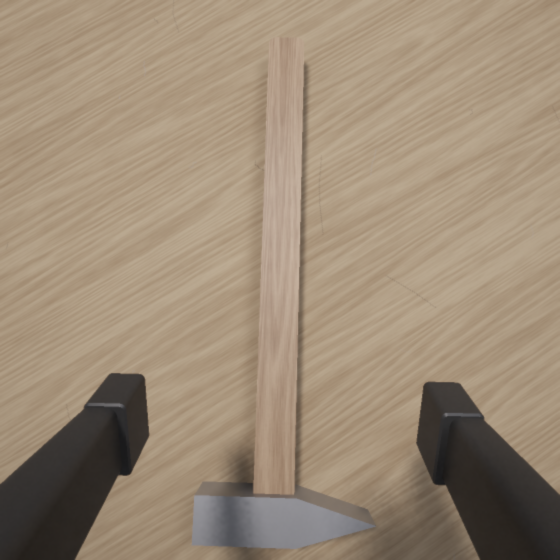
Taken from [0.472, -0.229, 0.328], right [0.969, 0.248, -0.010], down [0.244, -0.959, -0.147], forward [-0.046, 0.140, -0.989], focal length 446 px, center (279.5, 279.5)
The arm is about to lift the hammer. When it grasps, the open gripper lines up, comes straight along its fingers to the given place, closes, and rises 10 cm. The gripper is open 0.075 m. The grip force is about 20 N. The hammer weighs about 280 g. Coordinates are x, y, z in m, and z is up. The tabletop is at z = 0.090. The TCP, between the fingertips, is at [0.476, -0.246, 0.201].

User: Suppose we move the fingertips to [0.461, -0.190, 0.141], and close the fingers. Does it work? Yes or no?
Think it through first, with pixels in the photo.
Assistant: Open fingertips: [194, 248] and [369, 252]
Their height above the table: 0.051 m
Way in: clear.
Between the pads: nothing. They close 0.035 m short of it.
Answer: No
